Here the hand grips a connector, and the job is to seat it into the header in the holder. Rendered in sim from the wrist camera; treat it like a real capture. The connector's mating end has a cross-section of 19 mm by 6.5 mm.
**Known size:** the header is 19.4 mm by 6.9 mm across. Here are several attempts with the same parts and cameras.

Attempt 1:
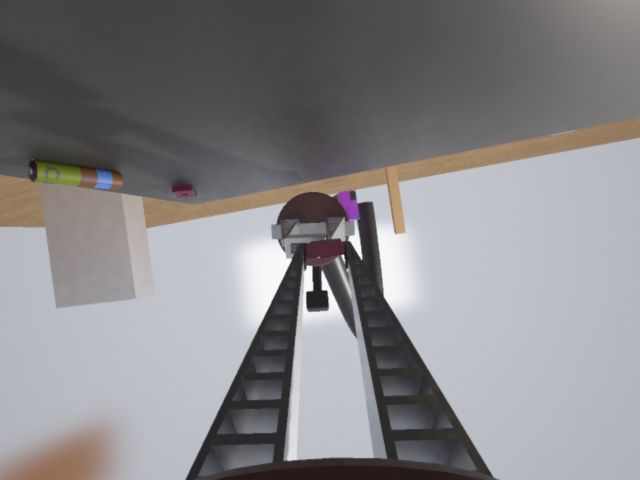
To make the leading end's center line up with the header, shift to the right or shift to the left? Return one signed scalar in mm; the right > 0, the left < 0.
-12.8
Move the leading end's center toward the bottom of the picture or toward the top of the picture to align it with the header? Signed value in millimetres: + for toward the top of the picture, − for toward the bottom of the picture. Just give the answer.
-2.2
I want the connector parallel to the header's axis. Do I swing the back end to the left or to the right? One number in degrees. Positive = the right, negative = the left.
1
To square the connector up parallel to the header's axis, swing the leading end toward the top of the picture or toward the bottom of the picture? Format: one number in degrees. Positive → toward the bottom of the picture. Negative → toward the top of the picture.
-1
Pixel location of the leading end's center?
[325, 244]

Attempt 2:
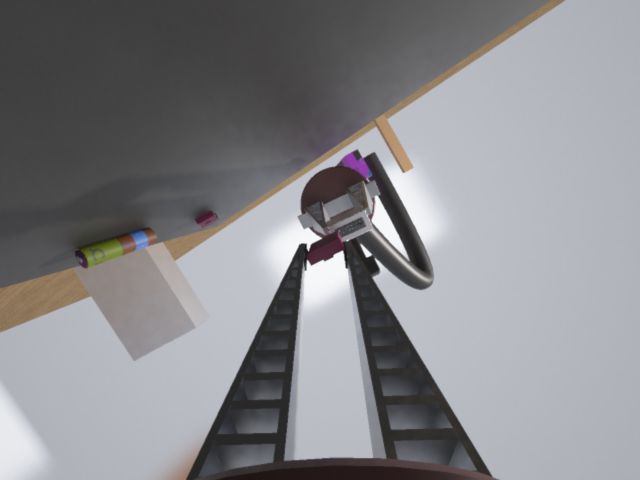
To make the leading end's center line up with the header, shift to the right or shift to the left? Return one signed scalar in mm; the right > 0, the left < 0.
15.3
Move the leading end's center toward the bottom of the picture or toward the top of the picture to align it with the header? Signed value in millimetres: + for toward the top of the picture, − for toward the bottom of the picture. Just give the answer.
7.8
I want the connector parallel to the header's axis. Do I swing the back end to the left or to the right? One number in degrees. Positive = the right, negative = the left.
2
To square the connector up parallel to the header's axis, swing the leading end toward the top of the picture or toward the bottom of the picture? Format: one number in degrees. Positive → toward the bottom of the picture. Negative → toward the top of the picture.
-1
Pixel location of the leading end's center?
[326, 241]

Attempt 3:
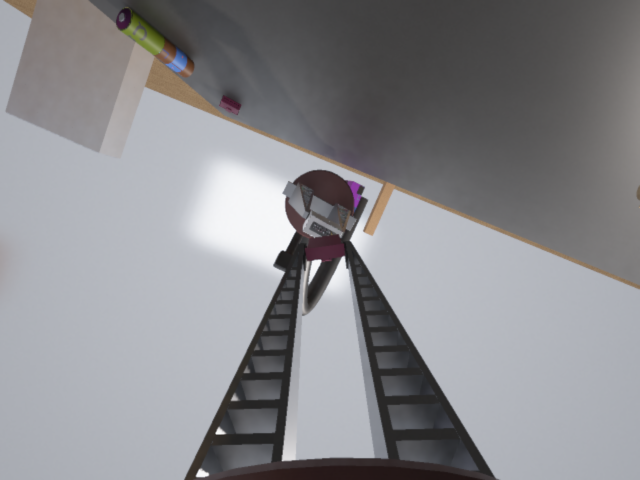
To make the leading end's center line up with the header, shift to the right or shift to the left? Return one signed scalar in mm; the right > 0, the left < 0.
-0.1
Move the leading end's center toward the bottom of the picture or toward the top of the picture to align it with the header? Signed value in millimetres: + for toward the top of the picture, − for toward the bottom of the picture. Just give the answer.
0.1
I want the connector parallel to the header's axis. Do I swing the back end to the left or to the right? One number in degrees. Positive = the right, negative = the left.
2
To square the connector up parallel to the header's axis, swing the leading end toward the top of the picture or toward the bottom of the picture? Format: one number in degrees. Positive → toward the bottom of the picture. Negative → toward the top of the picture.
-1
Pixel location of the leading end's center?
[324, 240]

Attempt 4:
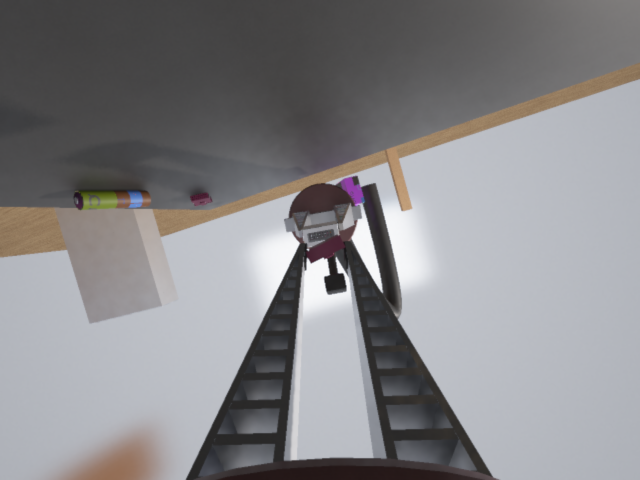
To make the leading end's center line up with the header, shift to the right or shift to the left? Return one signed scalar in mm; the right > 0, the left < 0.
-3.9
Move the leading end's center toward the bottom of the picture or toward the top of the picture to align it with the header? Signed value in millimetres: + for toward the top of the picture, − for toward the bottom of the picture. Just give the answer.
2.3
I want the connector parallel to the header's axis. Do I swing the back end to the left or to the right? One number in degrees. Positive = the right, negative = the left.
1
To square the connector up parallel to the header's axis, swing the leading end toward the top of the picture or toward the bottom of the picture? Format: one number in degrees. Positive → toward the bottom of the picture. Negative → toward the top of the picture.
-5
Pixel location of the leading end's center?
[326, 245]

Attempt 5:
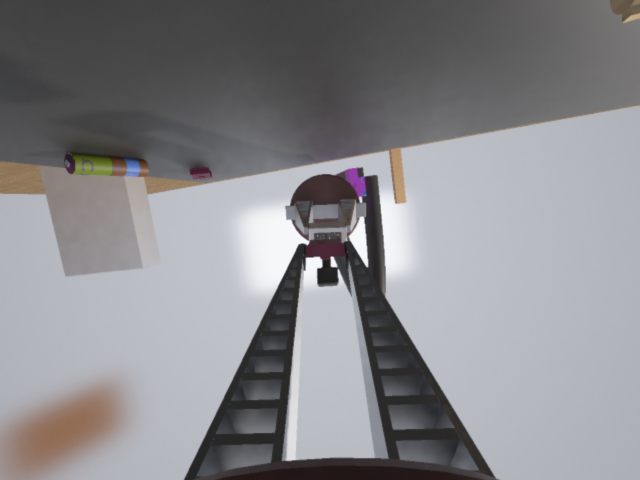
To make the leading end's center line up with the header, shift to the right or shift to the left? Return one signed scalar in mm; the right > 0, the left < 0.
2.1
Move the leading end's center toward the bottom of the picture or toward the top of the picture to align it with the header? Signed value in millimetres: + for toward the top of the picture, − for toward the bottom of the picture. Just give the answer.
0.4
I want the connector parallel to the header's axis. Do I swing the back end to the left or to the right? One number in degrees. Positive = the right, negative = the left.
1
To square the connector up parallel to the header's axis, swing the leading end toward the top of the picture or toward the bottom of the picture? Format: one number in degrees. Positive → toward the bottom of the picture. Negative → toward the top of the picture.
-7
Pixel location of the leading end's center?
[325, 244]

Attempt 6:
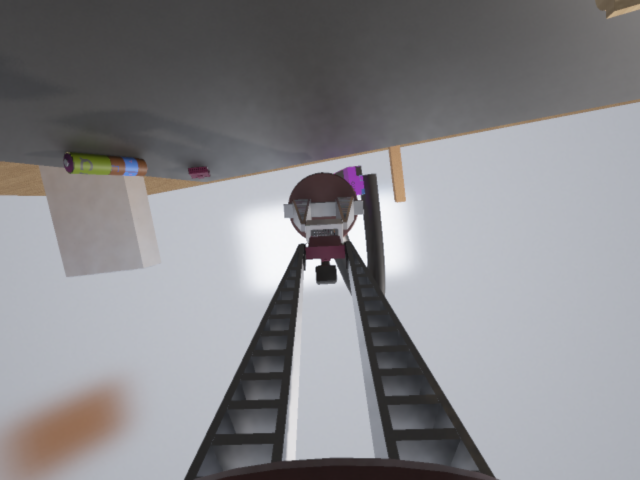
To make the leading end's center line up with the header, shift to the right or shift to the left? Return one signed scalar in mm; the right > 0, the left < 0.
0.0
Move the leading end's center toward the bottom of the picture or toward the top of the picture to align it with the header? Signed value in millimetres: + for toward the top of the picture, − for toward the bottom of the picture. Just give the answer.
0.0
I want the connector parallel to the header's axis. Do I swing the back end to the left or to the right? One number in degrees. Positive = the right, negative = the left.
0
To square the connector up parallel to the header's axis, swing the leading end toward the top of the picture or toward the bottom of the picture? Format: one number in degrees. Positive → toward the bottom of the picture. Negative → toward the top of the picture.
0
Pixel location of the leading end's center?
[324, 240]

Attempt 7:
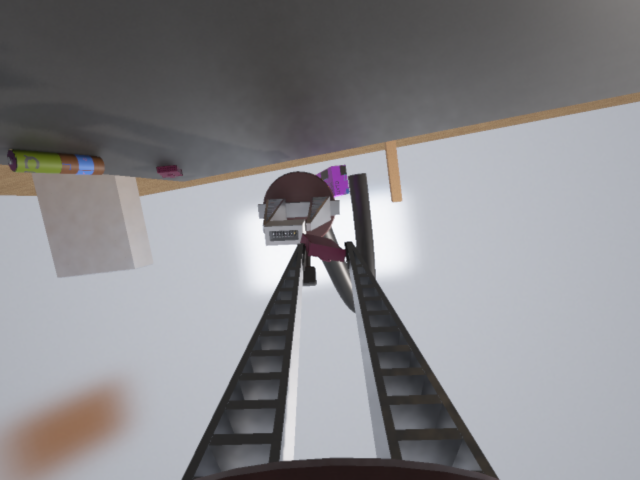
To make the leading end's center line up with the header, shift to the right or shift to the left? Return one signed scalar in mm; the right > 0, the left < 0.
-21.2
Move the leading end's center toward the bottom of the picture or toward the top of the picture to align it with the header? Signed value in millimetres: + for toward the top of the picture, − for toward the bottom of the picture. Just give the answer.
0.8
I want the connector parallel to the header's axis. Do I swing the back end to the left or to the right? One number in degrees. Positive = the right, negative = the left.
-15
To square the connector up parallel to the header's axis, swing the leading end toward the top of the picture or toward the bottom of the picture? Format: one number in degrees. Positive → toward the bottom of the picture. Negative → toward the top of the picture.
1
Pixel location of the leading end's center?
[315, 240]

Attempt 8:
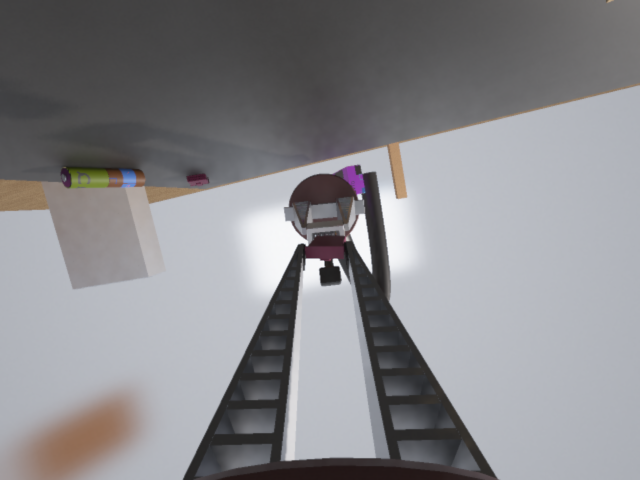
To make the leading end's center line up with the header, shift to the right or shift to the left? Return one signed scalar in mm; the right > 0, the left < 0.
-2.8
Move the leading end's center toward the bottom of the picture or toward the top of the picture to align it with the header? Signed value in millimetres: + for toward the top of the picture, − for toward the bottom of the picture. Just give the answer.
-1.5
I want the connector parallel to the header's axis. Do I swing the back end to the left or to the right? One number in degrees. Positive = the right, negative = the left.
9
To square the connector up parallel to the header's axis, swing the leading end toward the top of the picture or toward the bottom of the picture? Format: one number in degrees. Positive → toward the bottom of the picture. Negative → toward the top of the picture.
1
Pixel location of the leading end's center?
[330, 240]
